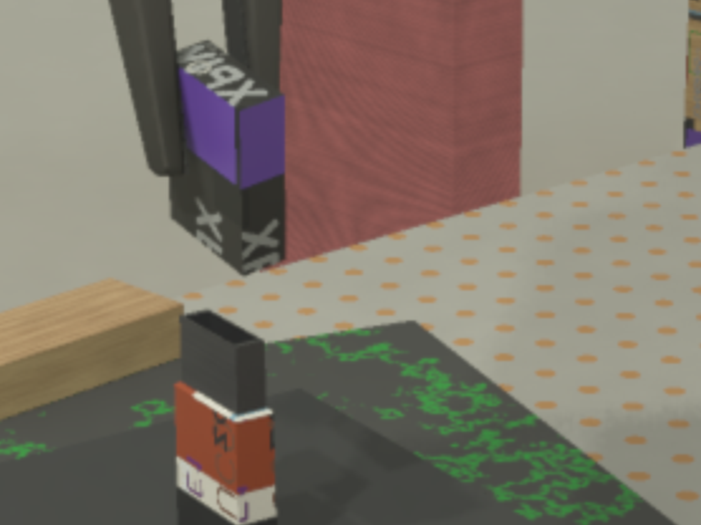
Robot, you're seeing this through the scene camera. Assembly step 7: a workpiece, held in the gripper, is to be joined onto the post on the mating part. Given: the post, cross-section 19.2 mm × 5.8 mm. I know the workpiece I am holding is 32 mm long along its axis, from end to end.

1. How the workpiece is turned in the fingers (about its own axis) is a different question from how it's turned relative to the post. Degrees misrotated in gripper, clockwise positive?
-8°
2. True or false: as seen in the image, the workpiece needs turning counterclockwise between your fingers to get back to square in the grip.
False
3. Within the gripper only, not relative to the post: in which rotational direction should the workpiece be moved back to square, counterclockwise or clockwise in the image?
Clockwise
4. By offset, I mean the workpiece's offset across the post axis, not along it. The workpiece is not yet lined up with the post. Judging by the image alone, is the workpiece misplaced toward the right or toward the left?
Toward the right
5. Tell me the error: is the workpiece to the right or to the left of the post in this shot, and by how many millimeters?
To the right, 1.4 millimeters
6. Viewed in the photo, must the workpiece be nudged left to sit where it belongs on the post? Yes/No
Yes
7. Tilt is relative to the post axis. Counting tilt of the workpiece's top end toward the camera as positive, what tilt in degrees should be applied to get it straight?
-15°
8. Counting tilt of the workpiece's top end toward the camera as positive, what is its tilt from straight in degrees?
15°
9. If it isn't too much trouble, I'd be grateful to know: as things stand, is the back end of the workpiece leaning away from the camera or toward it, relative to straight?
Toward
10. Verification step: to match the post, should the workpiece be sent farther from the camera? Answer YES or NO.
YES
